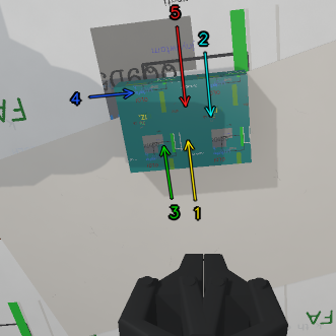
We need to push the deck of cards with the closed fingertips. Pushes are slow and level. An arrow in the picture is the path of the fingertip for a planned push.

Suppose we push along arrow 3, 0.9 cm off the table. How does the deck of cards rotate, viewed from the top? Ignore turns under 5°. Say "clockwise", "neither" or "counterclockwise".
clockwise

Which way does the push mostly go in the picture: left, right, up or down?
up

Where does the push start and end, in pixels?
From [171, 198] to [163, 146]
